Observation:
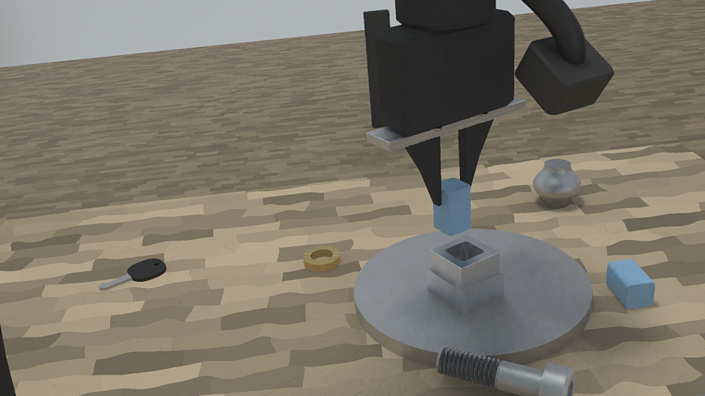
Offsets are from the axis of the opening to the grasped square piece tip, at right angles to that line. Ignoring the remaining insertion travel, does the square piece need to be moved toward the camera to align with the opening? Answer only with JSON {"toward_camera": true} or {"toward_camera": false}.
{"toward_camera": true}
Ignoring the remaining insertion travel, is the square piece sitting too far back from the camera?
Yes.
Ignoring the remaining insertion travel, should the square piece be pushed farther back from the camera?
No.
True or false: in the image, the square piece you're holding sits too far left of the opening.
True
